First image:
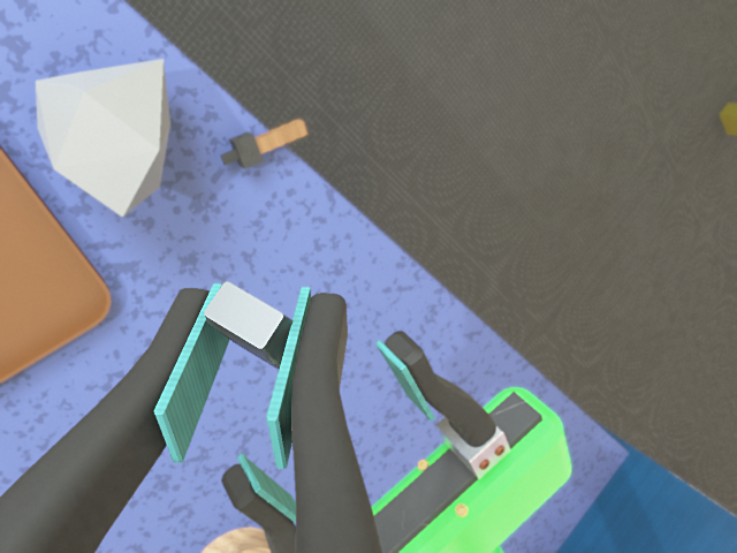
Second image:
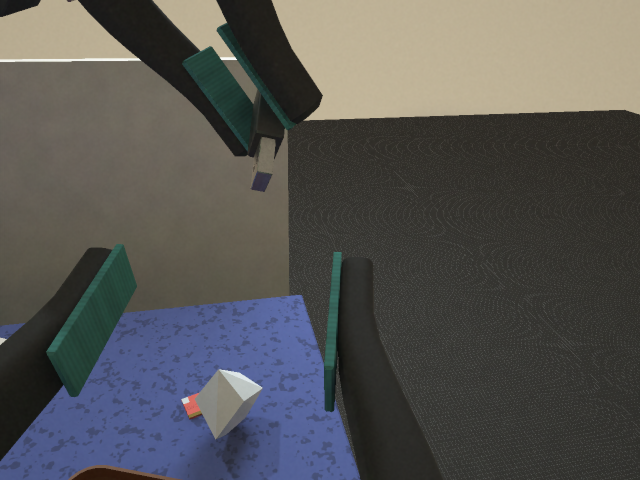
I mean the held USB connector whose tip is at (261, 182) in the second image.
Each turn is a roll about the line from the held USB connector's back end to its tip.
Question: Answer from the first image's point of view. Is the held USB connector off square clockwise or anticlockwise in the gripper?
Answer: Clockwise
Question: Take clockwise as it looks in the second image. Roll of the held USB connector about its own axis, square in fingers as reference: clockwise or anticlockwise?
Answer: Anticlockwise
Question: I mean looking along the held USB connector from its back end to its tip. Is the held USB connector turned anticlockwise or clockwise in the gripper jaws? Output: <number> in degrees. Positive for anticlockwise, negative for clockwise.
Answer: -28
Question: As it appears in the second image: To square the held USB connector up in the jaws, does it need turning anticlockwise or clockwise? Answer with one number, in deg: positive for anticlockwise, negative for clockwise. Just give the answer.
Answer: -28
